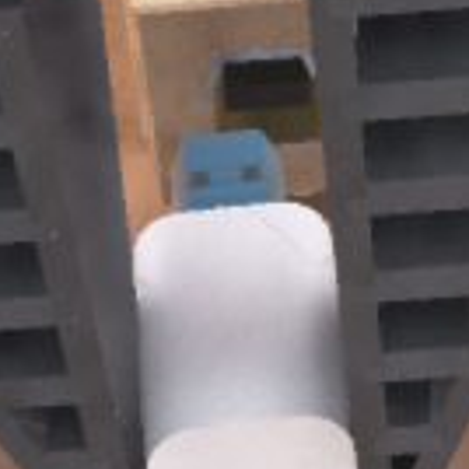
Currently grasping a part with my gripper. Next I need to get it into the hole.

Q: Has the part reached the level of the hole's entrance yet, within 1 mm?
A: No
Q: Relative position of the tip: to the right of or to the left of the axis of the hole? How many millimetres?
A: 2.9 mm left
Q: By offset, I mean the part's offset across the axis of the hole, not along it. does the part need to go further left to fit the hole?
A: no
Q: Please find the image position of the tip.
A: (226, 173)
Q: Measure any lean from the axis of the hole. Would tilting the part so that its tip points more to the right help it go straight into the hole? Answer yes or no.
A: yes
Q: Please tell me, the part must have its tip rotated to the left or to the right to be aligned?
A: To the right.
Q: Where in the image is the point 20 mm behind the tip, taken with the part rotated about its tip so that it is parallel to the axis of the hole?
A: (222, 344)
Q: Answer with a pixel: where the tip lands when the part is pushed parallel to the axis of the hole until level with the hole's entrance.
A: (227, 104)
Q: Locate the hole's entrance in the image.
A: (267, 102)
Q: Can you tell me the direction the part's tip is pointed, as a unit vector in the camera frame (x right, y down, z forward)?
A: [-0.07, -0.64, 0.76]
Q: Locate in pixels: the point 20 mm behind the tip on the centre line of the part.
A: (242, 344)
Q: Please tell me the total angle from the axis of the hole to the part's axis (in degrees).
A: 4
